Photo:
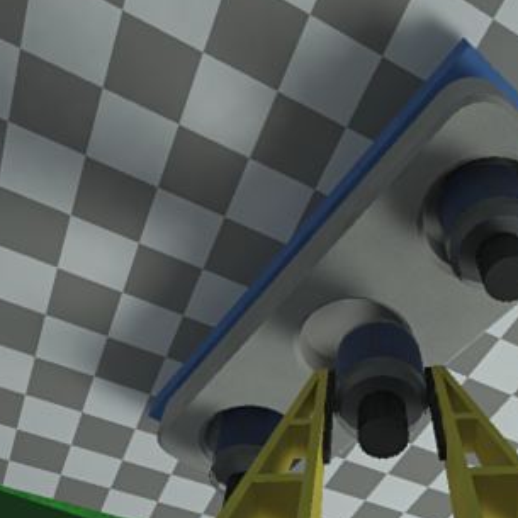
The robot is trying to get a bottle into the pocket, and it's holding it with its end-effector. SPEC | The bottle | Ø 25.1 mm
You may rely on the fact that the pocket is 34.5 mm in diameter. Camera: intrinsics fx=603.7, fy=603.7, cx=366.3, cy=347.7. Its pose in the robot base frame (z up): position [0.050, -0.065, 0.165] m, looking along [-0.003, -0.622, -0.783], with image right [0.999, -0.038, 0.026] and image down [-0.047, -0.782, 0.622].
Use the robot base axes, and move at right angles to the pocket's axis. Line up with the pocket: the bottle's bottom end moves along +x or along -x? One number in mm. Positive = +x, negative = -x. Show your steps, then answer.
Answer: Move right ≈ -7.5 mm, along [1.00, -0.01, 0.00]
Move to the far side ≈ 2.8 mm, along [-0.01, -1.00, 0.00]
x: -7.5 × 1.0 + 2.8 × -0.01 = -7.5 mm
Answer: -7.5

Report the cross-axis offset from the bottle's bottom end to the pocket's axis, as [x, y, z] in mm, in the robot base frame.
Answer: [-7.5, -2.8, 0.0]

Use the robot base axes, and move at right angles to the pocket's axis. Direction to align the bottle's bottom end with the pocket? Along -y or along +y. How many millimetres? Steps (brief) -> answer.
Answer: Move right ≈ -7.5 mm, along [1.00, -0.01, 0.00]
Move to the far side ≈ 2.8 mm, along [-0.01, -1.00, 0.00]
y: -7.5 × -0.01 + 2.8 × -1.0 = -2.7 mm
Answer: -y, 2.7 mm

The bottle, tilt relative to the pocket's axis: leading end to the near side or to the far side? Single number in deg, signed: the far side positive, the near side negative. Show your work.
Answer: Leading end at (378, 352)
30 mm back along its center line: (381, 408)
If it were straight, that would be at (383, 423)
The difference has a component of 14.5 px to the near side
At about 2.71 px/mm, that's 14.5 / 2.71 = 5.4 mm
Its rear end leans asin(5.4 / 30) = 10° that way, so its leading end points to the far side
Answer: 10

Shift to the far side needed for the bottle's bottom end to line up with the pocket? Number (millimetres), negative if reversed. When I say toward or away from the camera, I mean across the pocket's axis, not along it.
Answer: 2.8

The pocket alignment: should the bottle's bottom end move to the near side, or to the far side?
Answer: far side

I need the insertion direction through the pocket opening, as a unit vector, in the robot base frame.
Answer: [0.00, 0.00, -1.00]
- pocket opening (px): (353, 347)
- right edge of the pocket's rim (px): (408, 345)
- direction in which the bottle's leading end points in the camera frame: [-0.01, -0.47, 0.88]
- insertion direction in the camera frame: [-0.03, -0.62, 0.78]
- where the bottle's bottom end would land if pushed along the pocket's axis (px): (377, 339)
